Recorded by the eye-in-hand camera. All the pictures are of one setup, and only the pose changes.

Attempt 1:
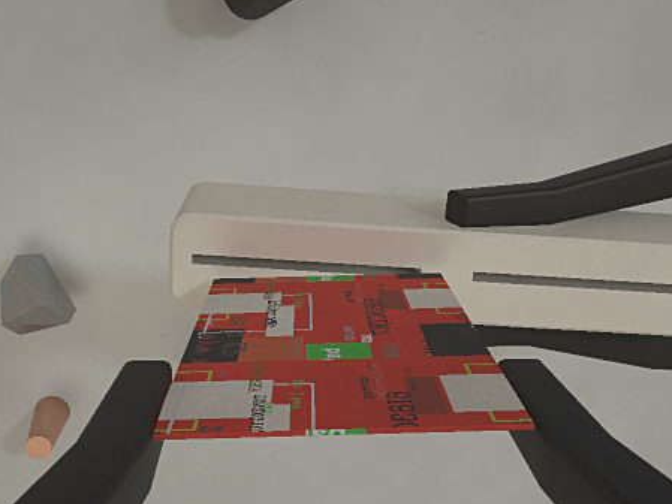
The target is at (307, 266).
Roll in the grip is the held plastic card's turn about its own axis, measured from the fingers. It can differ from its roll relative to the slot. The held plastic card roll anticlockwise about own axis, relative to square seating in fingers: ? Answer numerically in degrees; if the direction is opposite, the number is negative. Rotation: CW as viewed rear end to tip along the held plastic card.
+2.0
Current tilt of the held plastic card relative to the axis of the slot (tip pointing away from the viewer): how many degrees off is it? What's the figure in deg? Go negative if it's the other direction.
+2.6
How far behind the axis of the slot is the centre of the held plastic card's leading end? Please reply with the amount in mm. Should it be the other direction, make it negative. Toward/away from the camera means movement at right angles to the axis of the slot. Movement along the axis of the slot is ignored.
+3
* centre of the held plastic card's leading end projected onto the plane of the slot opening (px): (326, 273)
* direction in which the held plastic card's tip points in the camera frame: [-0.02, -0.32, 0.95]

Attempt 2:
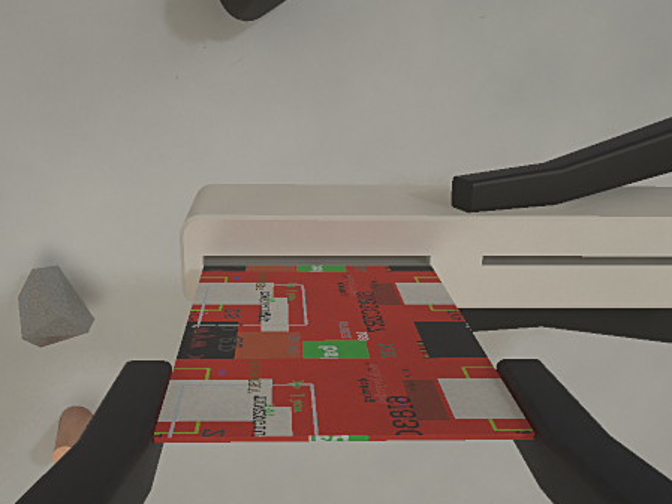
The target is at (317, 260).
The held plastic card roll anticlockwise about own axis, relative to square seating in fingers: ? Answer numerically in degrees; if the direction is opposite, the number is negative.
0.0
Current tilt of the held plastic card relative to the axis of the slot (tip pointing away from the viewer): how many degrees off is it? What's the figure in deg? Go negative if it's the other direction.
0.0
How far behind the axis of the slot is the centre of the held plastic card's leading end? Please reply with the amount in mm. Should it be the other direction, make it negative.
0
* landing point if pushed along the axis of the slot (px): (317, 260)
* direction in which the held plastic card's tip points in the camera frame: [-0.05, -0.36, 0.93]

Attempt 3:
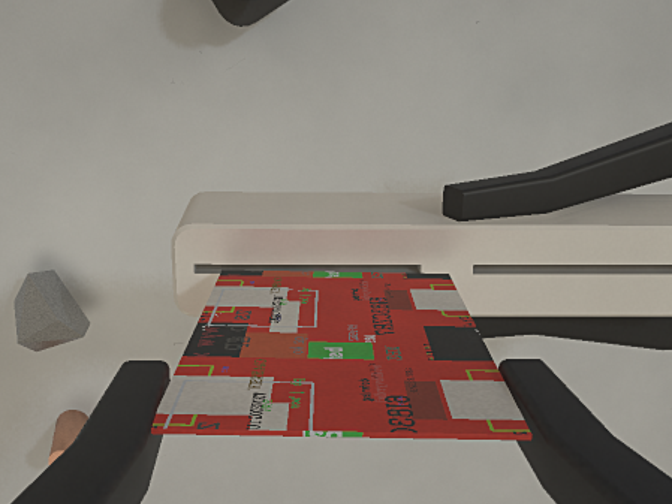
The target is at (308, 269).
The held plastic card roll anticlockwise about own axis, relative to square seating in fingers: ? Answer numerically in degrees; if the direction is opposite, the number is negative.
0.0
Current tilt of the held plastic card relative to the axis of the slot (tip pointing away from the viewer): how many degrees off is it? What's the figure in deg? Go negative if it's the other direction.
+2.0
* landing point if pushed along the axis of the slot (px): (333, 267)
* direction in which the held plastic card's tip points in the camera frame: [0.01, -0.34, 0.94]

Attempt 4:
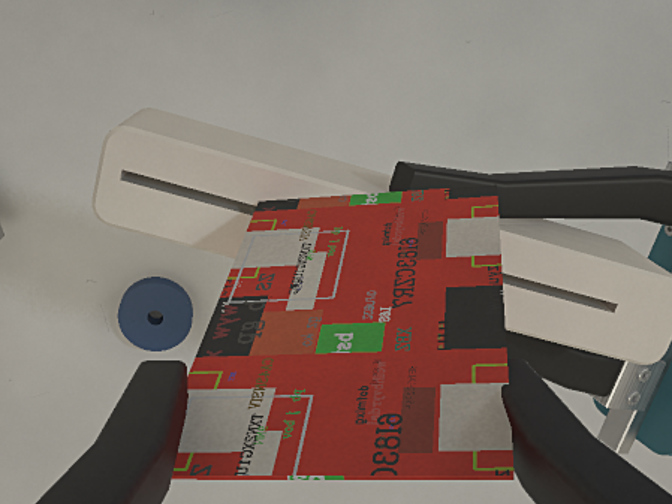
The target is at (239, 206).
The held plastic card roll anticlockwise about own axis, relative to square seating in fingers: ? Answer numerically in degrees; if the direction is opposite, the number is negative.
+10.3
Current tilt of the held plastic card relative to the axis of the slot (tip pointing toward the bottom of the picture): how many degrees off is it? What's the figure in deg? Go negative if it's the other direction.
-16.8
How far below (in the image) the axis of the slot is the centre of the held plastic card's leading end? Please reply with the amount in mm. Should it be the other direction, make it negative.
-4
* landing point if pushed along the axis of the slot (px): (371, 189)
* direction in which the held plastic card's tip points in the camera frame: [0.14, -0.61, 0.78]

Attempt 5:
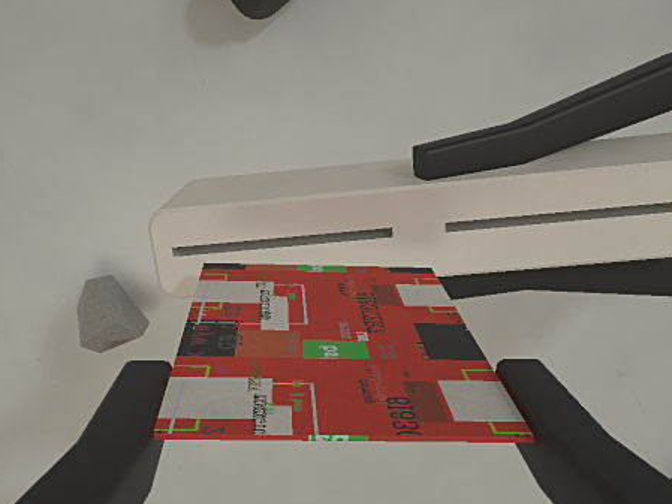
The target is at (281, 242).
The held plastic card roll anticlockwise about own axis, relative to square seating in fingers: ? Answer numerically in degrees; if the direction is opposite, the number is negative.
-1.2
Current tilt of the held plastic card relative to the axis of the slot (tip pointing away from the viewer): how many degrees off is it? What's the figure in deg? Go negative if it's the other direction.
+2.0
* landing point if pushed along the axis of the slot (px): (321, 254)
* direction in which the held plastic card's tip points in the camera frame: [-0.05, -0.36, 0.93]

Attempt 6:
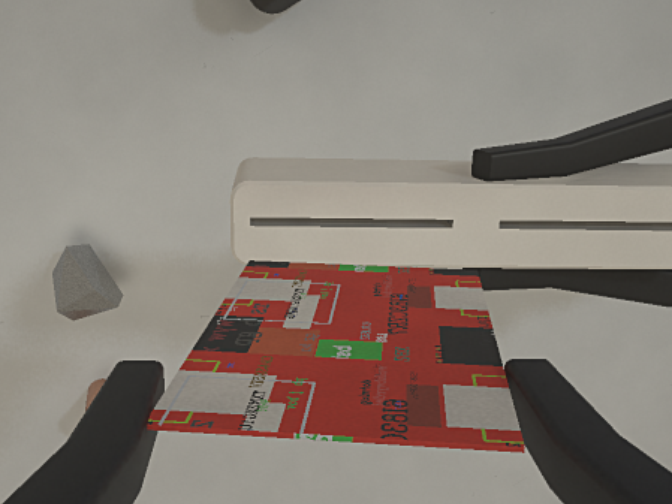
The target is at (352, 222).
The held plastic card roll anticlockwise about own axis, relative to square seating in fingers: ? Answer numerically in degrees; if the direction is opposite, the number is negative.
0.0
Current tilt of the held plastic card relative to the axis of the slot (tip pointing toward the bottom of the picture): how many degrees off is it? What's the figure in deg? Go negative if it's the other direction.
-0.1
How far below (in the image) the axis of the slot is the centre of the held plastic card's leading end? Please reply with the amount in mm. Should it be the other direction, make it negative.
+3
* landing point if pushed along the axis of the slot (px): (350, 233)
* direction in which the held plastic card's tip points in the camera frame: [0.10, -0.36, 0.93]

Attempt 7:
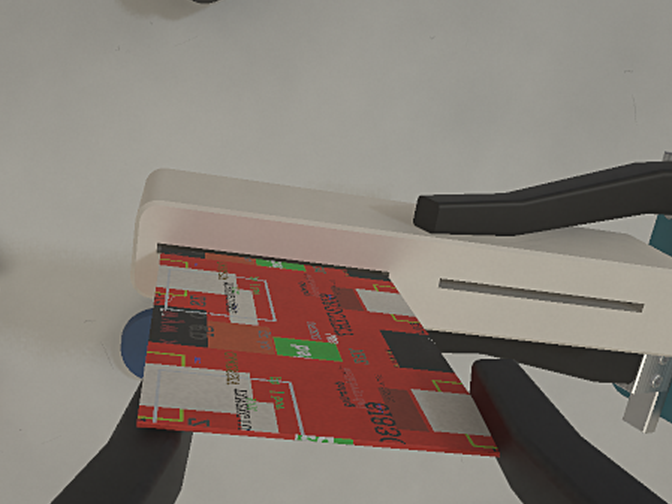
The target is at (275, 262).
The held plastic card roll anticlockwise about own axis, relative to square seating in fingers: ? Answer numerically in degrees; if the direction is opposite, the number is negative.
-8.8
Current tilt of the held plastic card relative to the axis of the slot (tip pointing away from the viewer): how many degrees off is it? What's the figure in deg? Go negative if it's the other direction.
0.0
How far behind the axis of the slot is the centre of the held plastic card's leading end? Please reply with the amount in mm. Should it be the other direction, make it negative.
0
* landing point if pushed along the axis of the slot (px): (277, 263)
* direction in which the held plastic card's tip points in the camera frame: [-0.14, -0.37, 0.92]

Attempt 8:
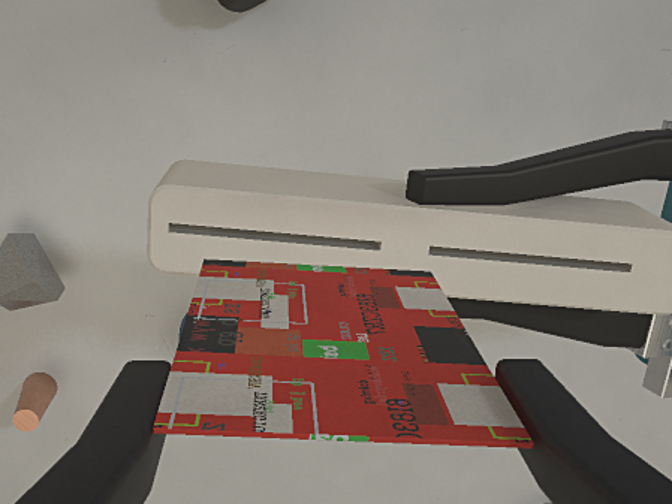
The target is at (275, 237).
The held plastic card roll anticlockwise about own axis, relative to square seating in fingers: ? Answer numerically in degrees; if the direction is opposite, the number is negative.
-3.2
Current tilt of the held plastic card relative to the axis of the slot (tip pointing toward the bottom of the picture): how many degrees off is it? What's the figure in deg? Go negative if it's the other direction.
0.0
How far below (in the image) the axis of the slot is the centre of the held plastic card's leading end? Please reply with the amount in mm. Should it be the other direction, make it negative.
+2
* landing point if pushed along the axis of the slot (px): (314, 243)
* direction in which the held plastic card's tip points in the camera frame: [-0.05, -0.36, 0.93]
